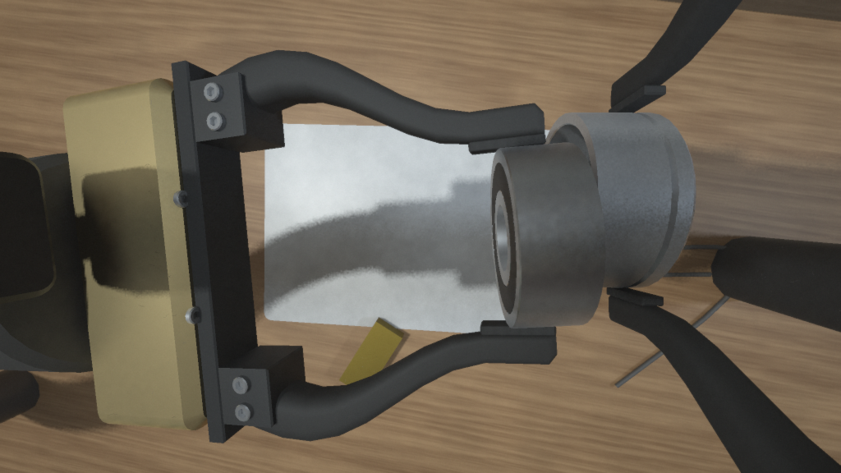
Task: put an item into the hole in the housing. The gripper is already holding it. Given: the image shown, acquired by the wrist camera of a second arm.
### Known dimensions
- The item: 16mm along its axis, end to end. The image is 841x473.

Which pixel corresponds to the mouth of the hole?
(558, 201)

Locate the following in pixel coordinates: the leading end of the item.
(566, 233)

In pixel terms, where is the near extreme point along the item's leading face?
(605, 240)

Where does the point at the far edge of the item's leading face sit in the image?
(543, 229)

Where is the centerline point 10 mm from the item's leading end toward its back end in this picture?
(526, 236)

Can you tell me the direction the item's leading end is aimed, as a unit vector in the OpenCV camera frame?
[0.99, -0.07, -0.08]

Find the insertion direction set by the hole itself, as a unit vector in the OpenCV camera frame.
[1.00, 0.01, -0.02]

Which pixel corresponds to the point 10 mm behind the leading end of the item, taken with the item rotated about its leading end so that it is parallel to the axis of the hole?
(526, 233)

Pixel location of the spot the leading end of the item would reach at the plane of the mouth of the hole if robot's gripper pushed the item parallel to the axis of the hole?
(587, 234)

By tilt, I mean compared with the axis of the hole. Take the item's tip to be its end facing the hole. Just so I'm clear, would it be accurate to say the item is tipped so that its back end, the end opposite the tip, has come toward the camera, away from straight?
No

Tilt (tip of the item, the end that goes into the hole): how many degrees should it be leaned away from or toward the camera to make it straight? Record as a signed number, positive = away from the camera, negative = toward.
3°

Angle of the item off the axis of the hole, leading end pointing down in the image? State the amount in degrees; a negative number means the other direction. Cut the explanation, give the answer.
-5

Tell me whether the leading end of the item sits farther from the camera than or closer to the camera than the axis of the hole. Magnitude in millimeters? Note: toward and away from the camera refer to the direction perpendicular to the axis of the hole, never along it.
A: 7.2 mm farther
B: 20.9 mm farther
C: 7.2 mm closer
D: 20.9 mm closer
D

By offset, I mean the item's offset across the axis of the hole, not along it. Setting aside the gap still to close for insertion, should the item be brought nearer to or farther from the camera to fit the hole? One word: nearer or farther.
farther

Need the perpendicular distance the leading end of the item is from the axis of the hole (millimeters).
22.7
